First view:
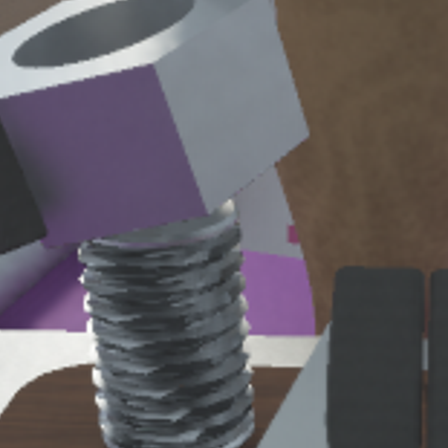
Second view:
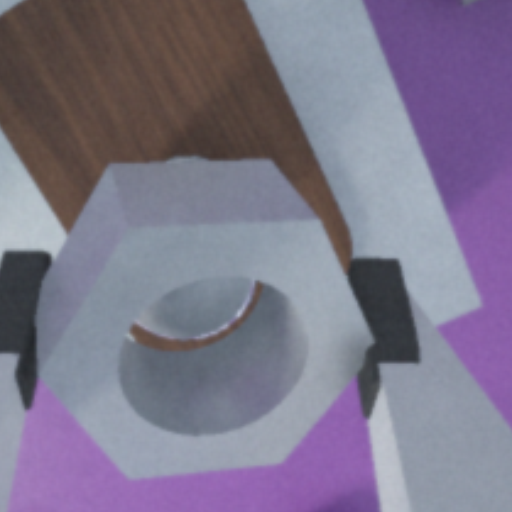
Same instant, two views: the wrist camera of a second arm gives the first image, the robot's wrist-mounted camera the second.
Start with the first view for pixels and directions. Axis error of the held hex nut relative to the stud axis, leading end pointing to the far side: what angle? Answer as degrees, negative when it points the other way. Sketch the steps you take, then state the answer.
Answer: If it were straight, the held hex nut would be seen about 73° from end-on
It's seen about 70° from end-on
Its back end leans 73 - 70 = 3° to the near side, so its leading end points to the far side
Answer: 3

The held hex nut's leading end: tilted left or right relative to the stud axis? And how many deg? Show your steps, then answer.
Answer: Leading end at (157, 170)
20 mm back along its center line: (104, 31)
If it were straight, that would be at (142, 22)
The difference has a component of 38.9 px left
At about 7.77 px/mm, that's 38.9 / 7.77 = 5.0 mm
Its back end leans asin(5.0 / 20) = 14° that way, so its leading end points right
Answer: right, 14 degrees
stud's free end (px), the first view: (157, 210)
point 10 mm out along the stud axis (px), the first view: (150, 141)
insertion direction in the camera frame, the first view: [0.01, 0.88, 0.47]
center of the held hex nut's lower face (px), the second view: (185, 283)
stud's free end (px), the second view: (183, 276)
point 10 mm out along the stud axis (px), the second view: (181, 301)
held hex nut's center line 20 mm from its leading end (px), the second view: (214, 360)
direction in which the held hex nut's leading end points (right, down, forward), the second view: [-0.19, -0.55, 0.81]
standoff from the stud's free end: 6.2 mm
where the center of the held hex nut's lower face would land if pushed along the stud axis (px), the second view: (186, 269)
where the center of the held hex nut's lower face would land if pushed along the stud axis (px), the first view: (161, 212)
